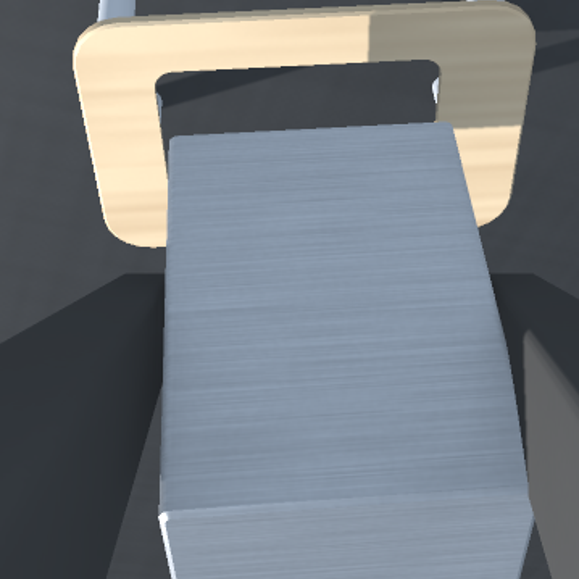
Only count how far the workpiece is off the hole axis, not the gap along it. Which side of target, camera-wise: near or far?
Near.
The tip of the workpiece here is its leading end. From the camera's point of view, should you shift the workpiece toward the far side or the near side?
The far side
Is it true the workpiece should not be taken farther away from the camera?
No
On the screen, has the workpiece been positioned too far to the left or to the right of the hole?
It has been positioned too far to the right.
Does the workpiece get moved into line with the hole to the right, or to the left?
left
